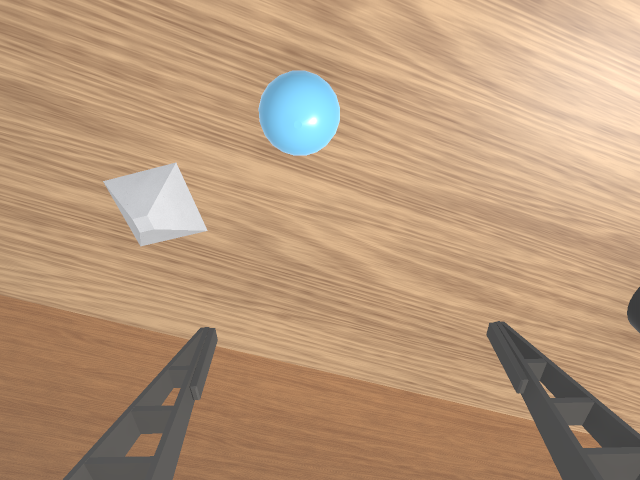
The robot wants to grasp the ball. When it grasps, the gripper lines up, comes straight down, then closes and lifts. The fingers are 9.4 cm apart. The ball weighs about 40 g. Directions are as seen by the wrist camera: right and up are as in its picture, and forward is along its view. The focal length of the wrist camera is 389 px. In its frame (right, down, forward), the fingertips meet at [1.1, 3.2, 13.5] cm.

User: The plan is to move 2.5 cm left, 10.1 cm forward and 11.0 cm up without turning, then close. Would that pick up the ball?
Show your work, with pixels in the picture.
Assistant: Open fingertips: [219, 112] and [373, 108]
Their height above the table: 3.1 cm
Way in: clear.
The fingers overlap it by 2.0 cm from their tips.
Width at the pads: 4.8 cm
Once gripped, the pads press on it about 10° from head-on.
Weight: about 40 g
Center of mass: [299, 114], 0.4 cm horizontally from the middle of where it's gripped
The pads can hold that.
Answer: Yes
